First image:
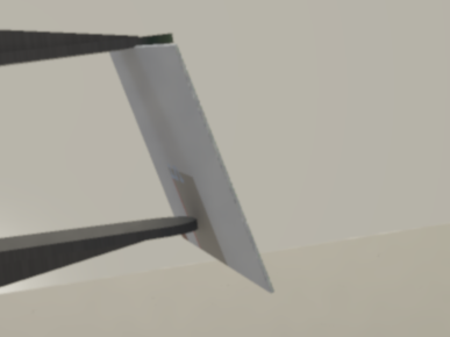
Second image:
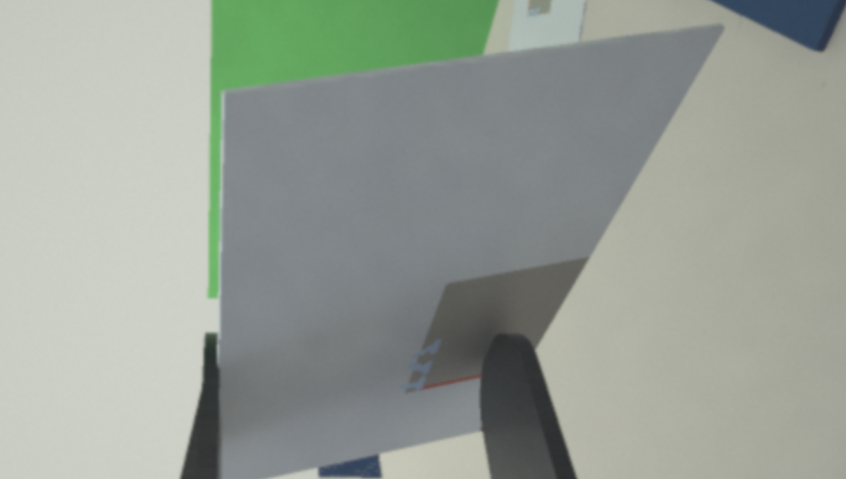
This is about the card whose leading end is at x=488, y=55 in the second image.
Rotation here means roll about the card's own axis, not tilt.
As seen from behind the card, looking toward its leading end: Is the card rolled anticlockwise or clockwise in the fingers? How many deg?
clockwise, 14 degrees
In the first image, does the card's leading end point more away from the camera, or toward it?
toward
